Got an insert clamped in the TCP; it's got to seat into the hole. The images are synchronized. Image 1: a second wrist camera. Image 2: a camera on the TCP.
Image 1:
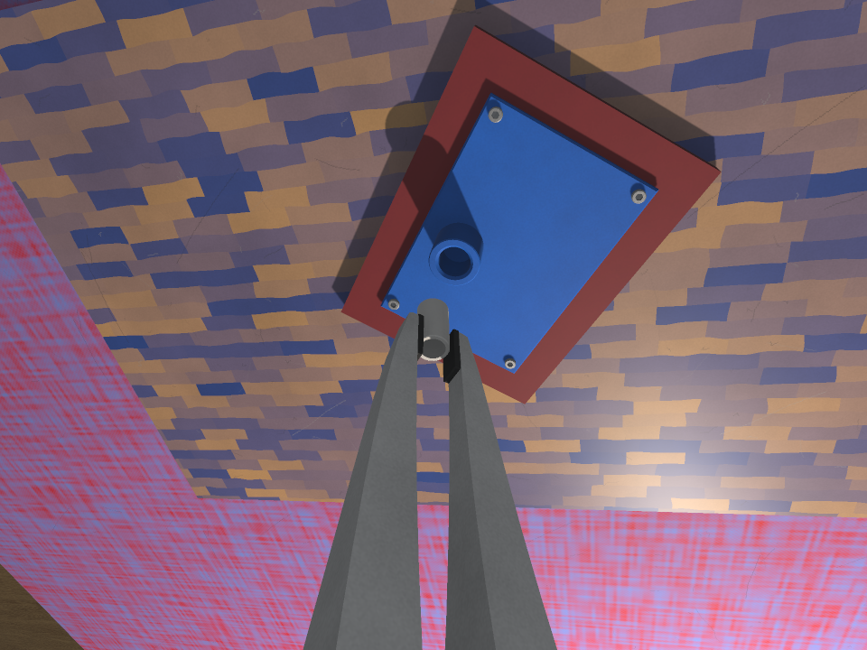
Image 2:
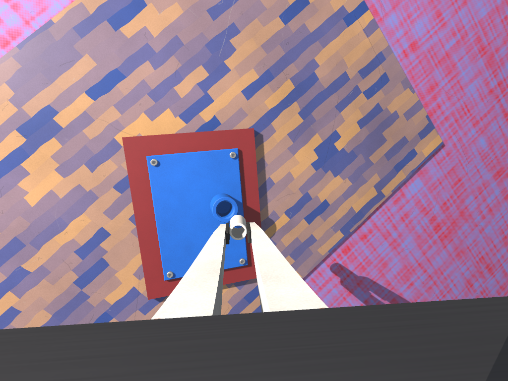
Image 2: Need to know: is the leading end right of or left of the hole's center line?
Right
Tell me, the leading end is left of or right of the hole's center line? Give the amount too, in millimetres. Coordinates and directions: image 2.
Right, 2 mm
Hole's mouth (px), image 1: (454, 263)
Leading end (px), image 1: (432, 311)
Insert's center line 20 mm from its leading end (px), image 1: (432, 348)
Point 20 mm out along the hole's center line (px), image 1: (447, 285)
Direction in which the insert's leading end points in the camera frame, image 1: [0.00, -0.62, 0.79]
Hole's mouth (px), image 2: (225, 209)
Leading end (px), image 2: (237, 222)
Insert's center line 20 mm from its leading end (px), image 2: (238, 231)
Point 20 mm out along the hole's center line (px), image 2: (229, 215)
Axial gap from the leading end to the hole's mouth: 41 mm
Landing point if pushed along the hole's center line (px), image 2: (228, 209)
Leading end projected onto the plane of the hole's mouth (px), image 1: (449, 260)
